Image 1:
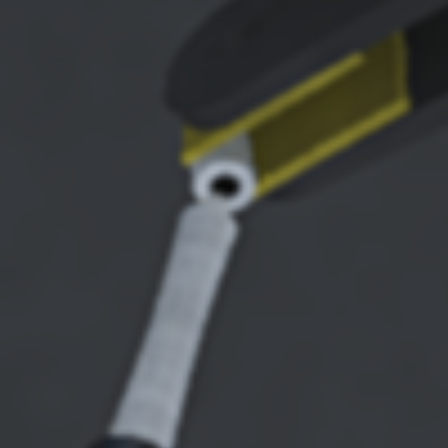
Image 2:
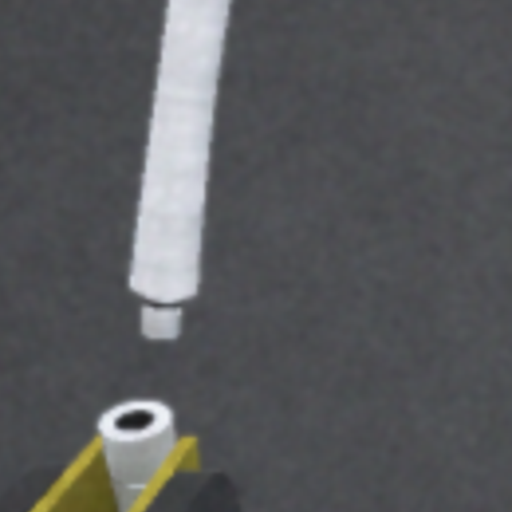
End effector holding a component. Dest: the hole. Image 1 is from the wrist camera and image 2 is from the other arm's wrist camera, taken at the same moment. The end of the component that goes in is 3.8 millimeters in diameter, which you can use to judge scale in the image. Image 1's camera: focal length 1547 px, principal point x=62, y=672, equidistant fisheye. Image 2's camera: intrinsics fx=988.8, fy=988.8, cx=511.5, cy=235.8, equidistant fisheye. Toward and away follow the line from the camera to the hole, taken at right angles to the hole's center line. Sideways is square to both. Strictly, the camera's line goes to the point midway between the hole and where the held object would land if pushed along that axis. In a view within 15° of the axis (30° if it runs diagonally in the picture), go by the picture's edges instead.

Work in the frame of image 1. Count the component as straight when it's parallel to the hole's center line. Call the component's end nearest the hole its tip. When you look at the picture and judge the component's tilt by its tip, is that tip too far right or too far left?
The tip is too far right.

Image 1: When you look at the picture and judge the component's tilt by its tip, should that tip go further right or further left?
The tip should go further left.

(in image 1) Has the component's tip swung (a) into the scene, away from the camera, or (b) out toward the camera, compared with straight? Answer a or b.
a

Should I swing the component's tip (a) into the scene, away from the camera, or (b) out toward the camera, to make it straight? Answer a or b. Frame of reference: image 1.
b

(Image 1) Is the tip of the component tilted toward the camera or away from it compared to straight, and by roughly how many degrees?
Away from the camera, 4°

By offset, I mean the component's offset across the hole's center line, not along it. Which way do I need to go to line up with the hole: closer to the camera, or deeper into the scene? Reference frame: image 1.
Deeper into the scene.

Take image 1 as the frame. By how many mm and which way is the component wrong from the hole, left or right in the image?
2 mm left

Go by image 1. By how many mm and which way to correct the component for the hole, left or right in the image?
2 mm right

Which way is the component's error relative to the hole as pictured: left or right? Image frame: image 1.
Left
